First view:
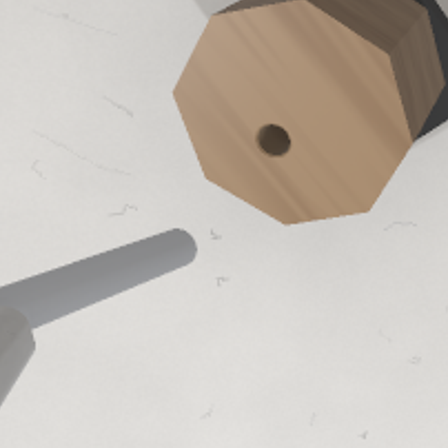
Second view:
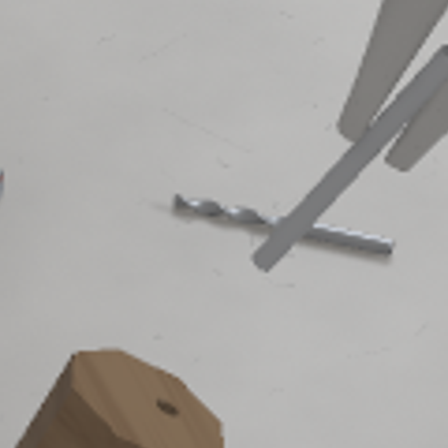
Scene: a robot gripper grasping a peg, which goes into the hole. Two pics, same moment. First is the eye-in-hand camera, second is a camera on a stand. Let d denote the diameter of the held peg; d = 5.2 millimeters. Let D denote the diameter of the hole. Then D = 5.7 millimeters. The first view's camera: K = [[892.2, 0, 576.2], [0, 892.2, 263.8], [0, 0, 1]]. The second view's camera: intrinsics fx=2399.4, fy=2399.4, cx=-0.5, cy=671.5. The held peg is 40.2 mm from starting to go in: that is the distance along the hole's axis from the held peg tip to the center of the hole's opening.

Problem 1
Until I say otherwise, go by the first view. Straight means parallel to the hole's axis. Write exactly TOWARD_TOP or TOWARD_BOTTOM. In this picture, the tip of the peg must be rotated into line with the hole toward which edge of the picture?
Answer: TOWARD_TOP
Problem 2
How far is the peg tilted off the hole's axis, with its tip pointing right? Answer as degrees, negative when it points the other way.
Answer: 6
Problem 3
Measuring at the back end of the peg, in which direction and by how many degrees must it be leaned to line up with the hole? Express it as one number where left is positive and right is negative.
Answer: -6°
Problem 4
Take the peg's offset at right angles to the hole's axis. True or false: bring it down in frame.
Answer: False
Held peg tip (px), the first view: (180, 246)
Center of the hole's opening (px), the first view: (273, 140)
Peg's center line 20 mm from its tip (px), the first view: (83, 283)
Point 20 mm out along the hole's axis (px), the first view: (232, 183)
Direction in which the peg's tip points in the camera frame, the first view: [0.12, -0.23, 0.97]
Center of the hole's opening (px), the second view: (167, 407)
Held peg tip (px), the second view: (261, 263)
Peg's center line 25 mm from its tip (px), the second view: (329, 188)
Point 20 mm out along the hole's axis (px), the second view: (212, 338)
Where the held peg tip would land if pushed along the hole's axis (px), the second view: (168, 405)
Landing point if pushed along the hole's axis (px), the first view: (274, 147)
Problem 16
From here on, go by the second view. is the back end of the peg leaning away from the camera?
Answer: no
